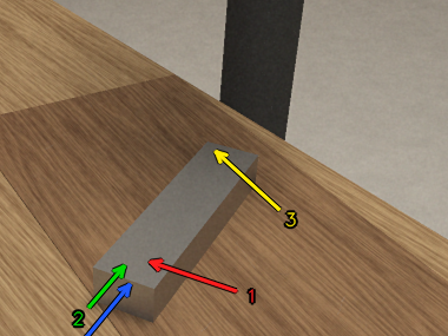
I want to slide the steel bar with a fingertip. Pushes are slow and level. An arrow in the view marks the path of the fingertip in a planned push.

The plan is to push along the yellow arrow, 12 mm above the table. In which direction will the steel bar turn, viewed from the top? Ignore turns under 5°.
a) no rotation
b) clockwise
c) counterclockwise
c
